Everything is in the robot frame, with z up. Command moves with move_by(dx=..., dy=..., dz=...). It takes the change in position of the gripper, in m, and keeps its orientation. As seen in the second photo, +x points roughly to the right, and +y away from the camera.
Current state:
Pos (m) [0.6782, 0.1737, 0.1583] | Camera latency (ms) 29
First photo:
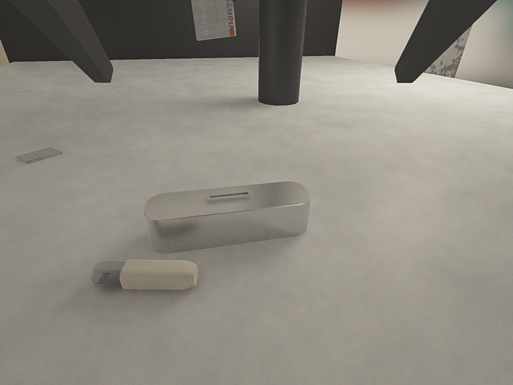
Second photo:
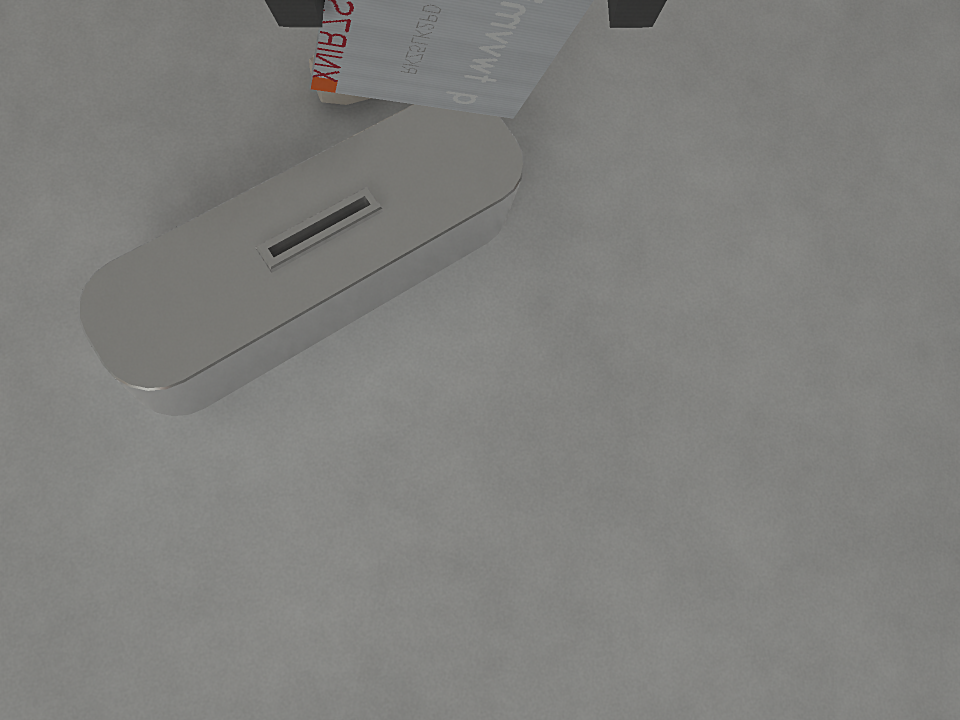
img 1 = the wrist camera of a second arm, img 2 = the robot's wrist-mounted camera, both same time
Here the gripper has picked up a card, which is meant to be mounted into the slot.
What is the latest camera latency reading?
29 ms
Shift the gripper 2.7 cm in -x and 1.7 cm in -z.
move_by(dx=-0.0270, dy=0.0000, dz=-0.0170)
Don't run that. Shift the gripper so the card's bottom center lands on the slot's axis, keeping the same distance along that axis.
move_by(dx=-0.0152, dy=0.0225, dz=0.0000)
